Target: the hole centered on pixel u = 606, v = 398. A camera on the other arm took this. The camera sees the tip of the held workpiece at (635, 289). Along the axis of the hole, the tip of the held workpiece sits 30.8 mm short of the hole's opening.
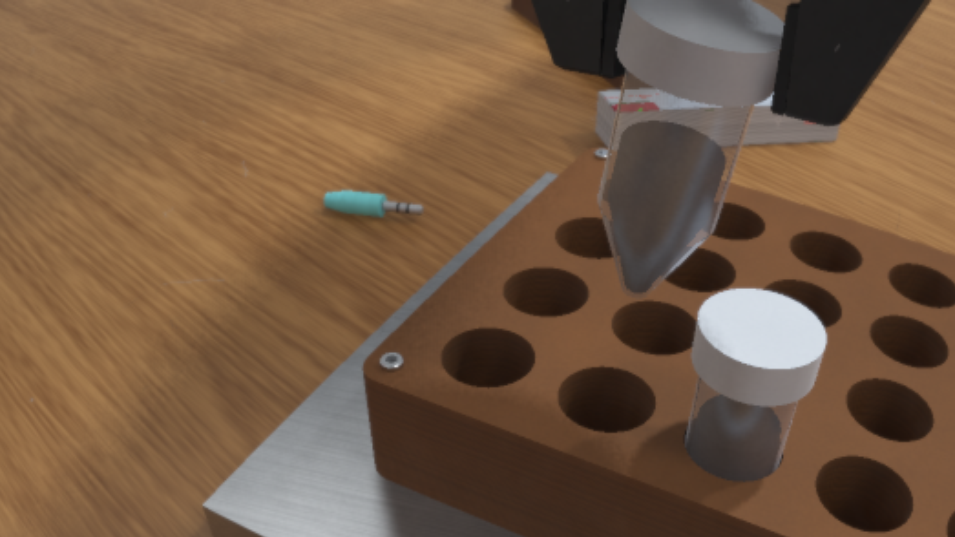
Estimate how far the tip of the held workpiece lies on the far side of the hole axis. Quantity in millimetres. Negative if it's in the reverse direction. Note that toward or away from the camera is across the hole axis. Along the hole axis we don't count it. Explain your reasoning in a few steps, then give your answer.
Tip at (635, 289), hole at (606, 398)
Gap along the axis ≈ 30.8 mm
Pushed straight in, it lands at (617, 431)
Its miss has a component of 31.3 px towards the camera
Scale that way ≈ 3.73 px/mm
Offset = 31.3 / 3.73 = 8.4 mm
So: -8.4

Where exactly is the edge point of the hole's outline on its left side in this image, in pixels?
(557, 392)

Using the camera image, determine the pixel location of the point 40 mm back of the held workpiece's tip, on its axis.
(697, 62)

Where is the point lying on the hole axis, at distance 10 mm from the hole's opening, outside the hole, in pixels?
(611, 356)

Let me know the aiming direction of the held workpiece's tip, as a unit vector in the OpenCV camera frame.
[-0.15, 0.62, 0.77]

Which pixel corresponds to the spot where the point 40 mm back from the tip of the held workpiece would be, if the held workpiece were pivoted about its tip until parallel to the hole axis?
(663, 47)

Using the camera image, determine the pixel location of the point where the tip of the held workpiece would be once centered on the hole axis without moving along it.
(622, 258)
